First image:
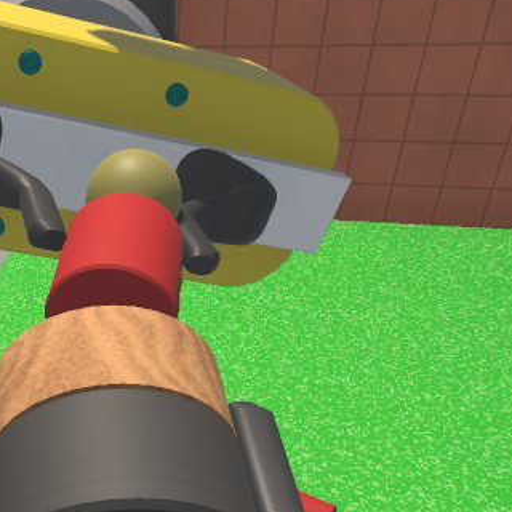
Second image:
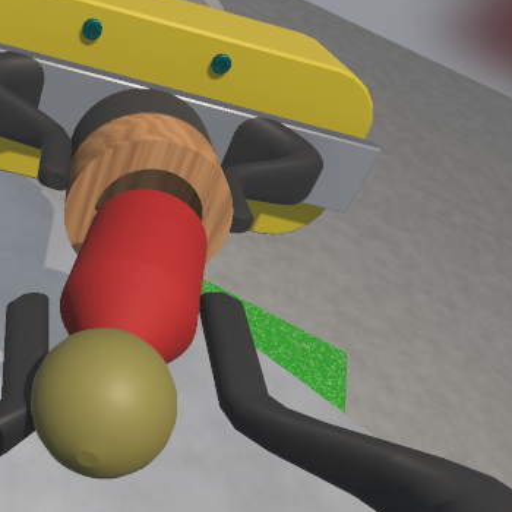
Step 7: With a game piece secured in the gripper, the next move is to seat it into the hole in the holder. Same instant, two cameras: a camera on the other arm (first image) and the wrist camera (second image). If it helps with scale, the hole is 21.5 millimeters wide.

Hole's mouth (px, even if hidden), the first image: (103, 390)
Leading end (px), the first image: (109, 321)
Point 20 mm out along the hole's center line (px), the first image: (94, 300)
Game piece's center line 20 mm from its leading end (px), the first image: (122, 252)
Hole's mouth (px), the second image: (147, 218)
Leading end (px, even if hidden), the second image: (147, 240)
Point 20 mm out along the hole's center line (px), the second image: (156, 276)
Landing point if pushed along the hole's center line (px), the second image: (142, 206)
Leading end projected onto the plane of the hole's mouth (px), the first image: (116, 379)

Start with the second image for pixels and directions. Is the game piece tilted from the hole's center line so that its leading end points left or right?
Right

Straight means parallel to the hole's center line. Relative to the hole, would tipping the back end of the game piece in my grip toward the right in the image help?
Yes

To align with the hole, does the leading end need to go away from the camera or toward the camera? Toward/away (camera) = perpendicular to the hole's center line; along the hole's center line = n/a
Away

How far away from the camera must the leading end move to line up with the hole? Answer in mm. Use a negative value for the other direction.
+2.8

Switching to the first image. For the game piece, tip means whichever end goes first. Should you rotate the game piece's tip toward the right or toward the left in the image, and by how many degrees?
Toward the right, 11°

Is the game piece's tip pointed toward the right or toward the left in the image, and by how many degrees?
Toward the left, 11°
